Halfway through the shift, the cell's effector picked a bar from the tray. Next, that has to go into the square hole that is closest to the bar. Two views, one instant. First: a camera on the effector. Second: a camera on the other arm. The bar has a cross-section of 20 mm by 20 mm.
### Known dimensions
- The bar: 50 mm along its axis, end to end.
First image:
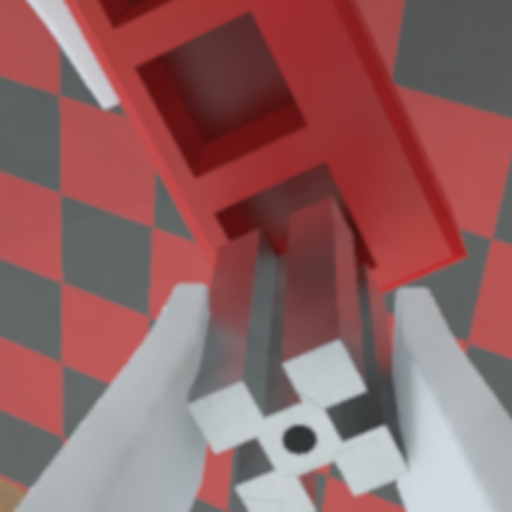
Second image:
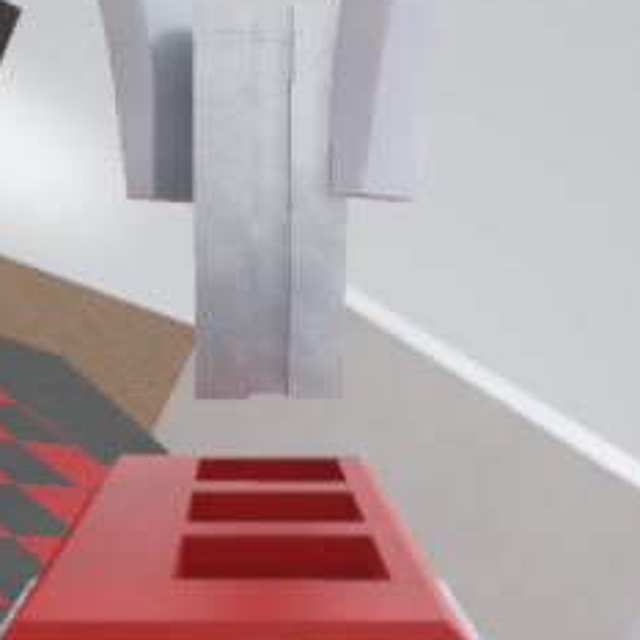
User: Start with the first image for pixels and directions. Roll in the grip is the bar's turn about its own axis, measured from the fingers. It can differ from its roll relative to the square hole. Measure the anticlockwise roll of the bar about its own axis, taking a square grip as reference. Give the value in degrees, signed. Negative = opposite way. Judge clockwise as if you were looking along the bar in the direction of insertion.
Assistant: 27
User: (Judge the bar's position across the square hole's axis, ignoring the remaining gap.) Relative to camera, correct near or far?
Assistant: Near
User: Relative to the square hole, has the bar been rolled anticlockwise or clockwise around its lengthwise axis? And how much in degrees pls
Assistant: 0°
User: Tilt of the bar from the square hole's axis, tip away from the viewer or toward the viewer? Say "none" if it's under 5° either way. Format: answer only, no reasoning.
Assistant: none
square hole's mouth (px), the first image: [296, 240]
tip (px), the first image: [302, 274]
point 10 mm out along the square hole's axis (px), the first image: [295, 263]
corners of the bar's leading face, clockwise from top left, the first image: [218, 247], [332, 195], [385, 301], [273, 349]
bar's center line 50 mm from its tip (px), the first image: [299, 438]
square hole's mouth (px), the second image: [269, 469]
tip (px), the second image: [267, 391]
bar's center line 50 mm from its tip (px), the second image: [270, 16]
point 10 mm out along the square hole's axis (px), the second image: [270, 400]
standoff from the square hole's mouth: 1.1 cm
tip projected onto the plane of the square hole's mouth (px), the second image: [267, 467]
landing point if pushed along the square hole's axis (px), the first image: [302, 248]
